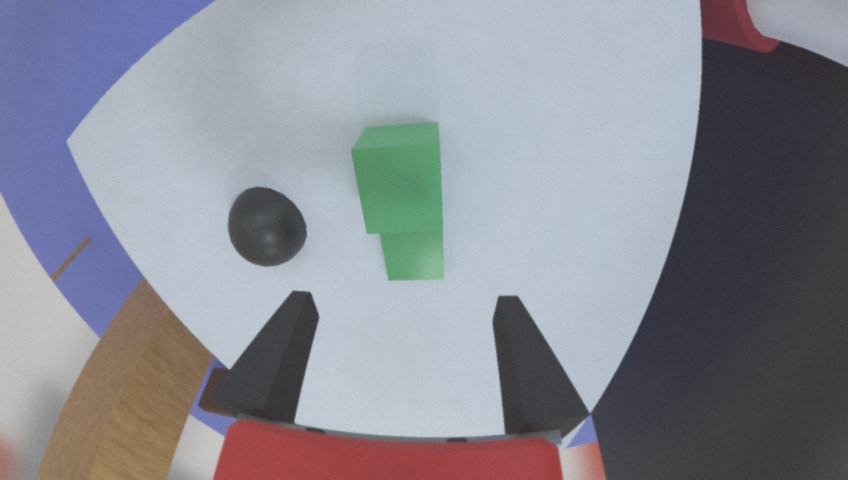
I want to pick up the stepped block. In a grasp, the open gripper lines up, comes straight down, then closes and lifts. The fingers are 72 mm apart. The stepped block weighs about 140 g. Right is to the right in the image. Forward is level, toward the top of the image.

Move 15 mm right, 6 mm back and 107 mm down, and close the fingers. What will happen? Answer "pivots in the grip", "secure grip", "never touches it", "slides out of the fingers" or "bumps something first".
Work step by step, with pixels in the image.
Open fingertips: (384, 190) and (490, 192)
Their height above the table: 17 mm
Way in: a finger hits the stepped block at (371, 220).
Answer: bumps something first

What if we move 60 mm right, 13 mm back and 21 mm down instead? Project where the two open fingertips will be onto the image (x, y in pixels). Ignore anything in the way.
(458, 292) and (595, 289)

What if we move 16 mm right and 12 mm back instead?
(358, 324) and (527, 324)
